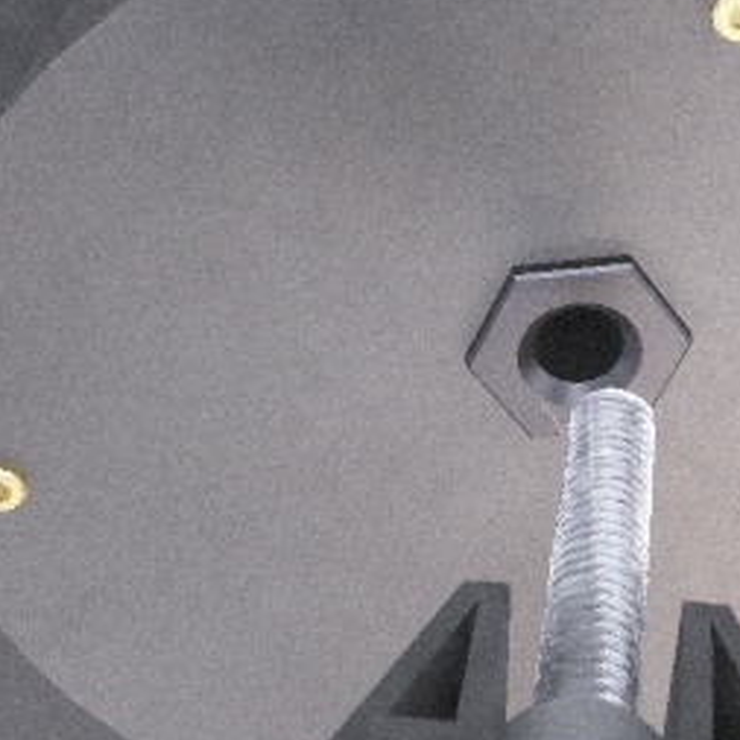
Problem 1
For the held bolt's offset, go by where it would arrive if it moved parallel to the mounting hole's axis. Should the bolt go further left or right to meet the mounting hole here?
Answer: left
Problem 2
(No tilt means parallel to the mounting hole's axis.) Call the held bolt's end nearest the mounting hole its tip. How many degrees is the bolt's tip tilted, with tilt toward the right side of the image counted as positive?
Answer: 9°
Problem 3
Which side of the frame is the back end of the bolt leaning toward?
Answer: Left
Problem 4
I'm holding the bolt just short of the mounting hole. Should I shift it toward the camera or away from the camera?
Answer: I should shift it away from the camera.
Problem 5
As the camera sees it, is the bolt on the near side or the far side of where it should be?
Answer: the near side
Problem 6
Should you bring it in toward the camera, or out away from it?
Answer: Out away from it
